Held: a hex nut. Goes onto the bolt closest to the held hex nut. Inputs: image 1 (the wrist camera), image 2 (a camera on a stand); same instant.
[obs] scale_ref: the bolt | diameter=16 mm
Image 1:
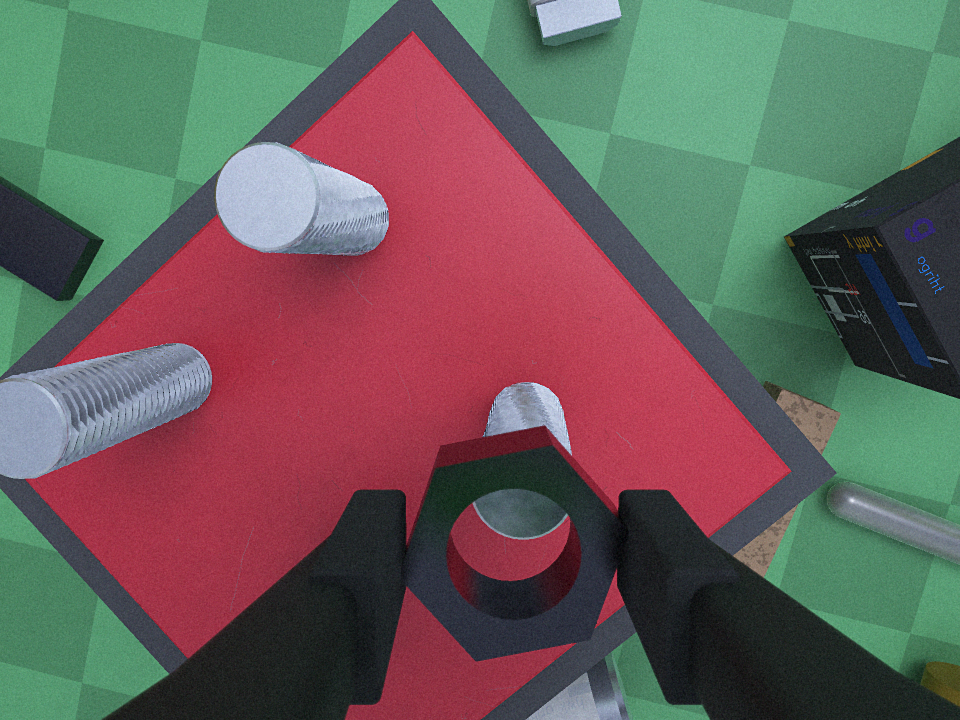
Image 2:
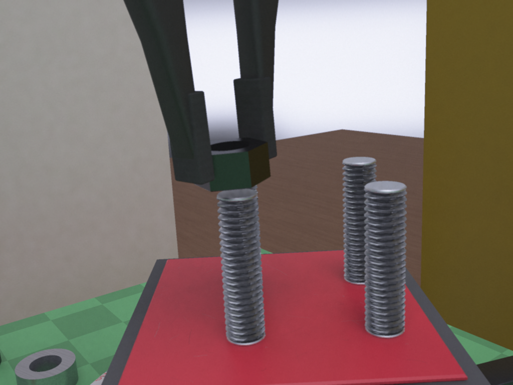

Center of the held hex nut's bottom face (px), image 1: [510, 522]
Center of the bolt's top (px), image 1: [522, 489]
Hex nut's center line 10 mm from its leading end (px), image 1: [512, 545]
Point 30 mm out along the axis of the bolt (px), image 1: [518, 558]
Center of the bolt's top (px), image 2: [237, 193]
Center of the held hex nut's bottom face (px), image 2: [232, 180]
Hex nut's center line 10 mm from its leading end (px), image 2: [229, 155]
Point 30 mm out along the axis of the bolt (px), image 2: [232, 113]
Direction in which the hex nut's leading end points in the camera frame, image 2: [0.09, 0.95, 0.29]
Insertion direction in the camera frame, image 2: [0.05, 0.97, 0.24]
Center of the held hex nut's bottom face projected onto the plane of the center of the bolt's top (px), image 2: [232, 191]
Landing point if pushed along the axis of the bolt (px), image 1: [510, 514]
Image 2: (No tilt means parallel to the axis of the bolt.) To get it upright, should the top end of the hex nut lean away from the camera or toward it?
away
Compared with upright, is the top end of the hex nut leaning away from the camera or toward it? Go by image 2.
toward
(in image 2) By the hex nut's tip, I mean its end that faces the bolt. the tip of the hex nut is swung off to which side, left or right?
right
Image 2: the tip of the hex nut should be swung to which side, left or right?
left
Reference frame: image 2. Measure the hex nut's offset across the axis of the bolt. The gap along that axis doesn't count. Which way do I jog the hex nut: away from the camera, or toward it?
toward
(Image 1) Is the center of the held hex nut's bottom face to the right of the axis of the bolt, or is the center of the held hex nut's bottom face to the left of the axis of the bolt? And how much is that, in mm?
Left, 1.4 mm
